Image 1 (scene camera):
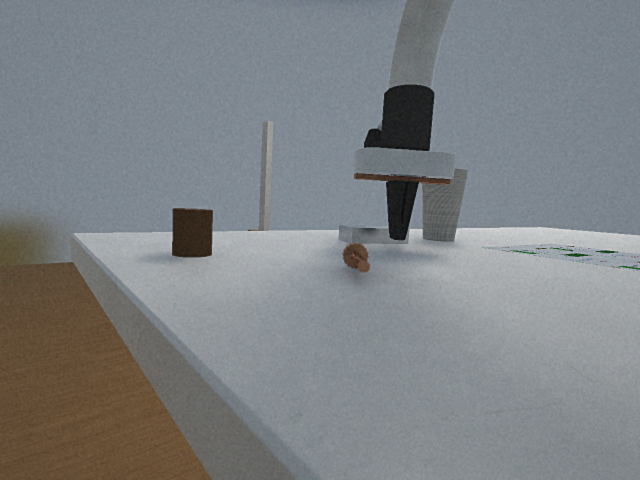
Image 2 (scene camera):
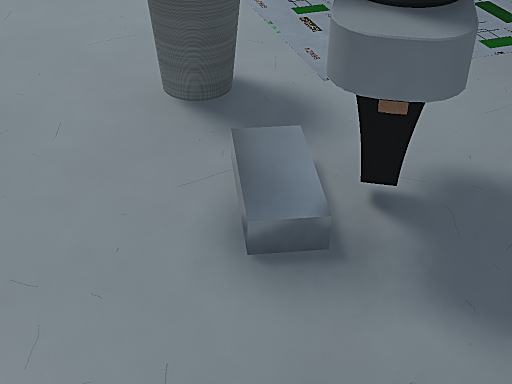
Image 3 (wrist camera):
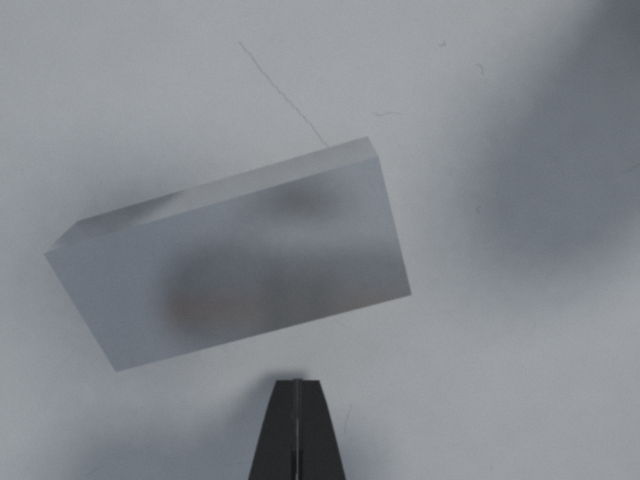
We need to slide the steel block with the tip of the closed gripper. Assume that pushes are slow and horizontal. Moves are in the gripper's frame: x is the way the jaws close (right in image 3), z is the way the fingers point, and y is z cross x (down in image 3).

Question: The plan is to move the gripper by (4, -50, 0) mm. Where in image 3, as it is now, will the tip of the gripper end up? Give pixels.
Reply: (314, 257)

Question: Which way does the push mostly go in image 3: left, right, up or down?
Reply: up

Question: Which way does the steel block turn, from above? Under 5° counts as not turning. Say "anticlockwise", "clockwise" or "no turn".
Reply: anticlockwise
